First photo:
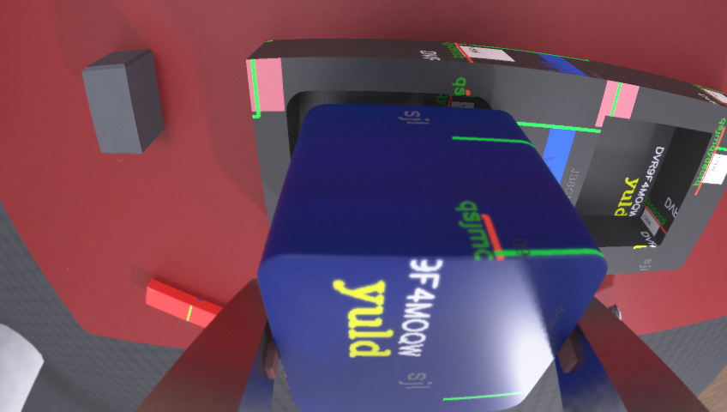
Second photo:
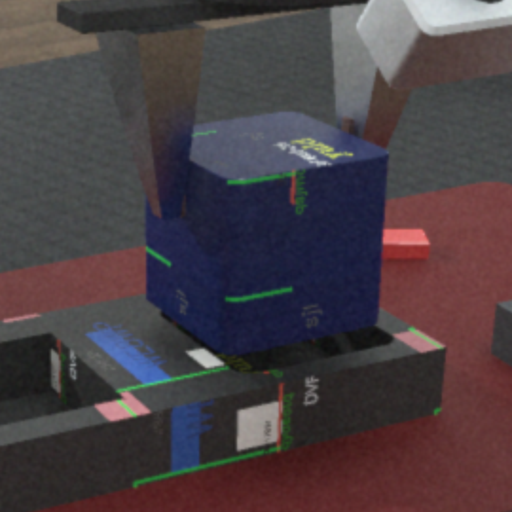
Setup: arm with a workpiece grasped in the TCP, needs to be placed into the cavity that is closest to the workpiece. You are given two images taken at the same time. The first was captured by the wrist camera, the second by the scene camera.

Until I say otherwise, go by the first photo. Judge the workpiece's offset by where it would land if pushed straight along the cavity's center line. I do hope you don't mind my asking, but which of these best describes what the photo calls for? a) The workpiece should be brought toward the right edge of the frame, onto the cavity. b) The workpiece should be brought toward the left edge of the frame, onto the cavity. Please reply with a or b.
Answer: b

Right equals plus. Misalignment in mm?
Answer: 5.6 mm

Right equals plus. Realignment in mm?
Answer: -5.6 mm

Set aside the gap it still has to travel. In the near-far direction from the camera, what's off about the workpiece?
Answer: It's too far from the camera.
